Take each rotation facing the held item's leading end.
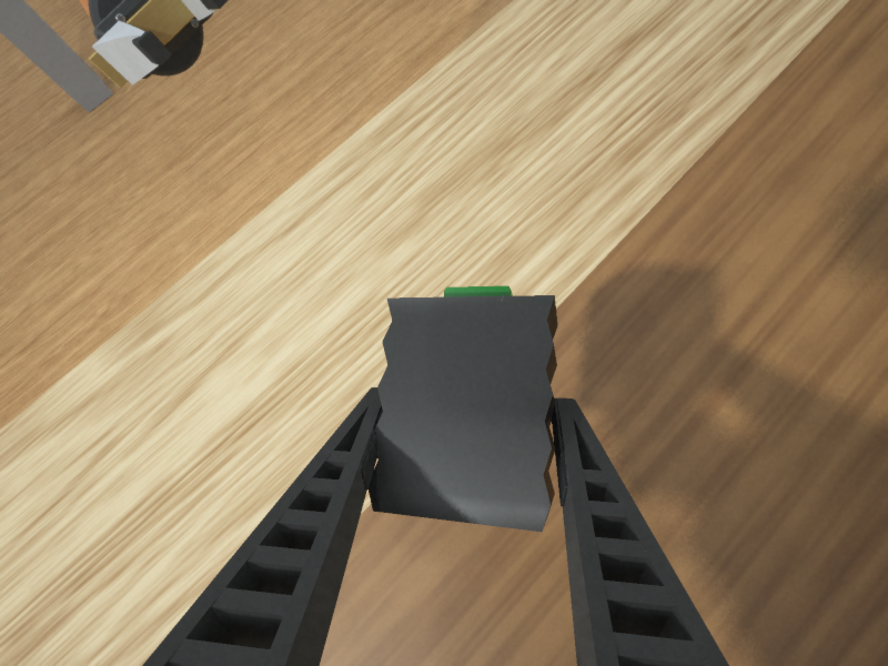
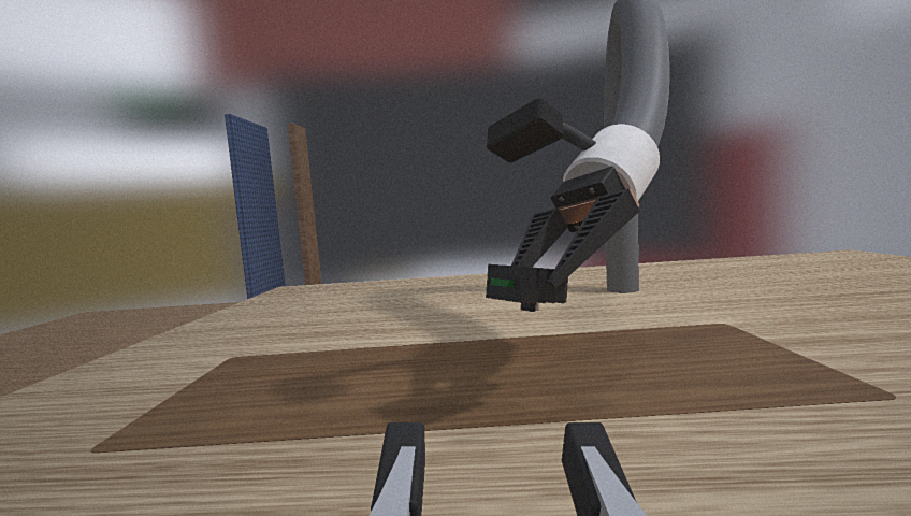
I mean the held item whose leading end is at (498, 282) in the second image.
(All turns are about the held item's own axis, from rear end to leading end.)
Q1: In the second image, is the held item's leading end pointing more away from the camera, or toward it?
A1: Toward
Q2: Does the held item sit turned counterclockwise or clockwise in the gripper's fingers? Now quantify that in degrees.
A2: Clockwise, 10 deg
